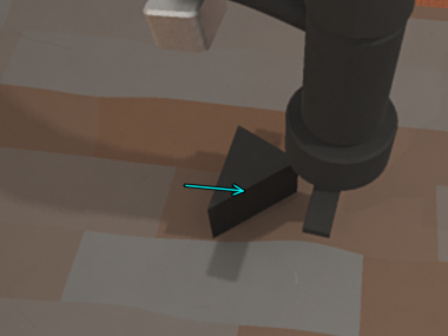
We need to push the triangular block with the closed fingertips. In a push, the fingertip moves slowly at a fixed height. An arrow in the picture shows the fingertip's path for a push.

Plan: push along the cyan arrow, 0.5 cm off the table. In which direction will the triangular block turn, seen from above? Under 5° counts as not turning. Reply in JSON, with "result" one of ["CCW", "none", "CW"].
{"result": "none"}

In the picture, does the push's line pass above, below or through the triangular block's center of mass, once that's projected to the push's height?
Through it

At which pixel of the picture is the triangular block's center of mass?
(249, 180)

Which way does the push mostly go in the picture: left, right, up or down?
right

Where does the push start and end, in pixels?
From (185, 185) to (243, 190)
